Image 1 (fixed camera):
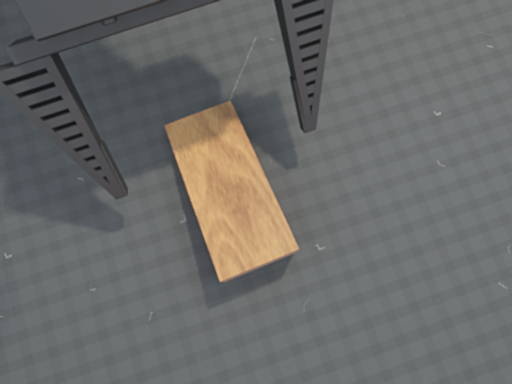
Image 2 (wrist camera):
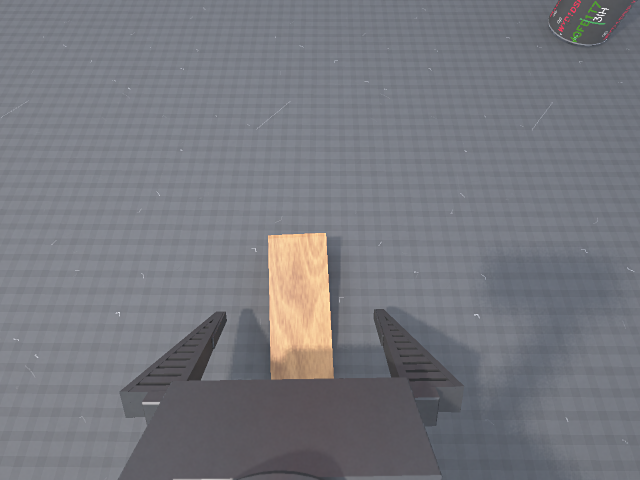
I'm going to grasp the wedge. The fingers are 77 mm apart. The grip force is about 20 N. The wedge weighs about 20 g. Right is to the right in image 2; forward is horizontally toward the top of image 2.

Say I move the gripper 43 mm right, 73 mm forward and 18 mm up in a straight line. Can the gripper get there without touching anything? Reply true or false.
true
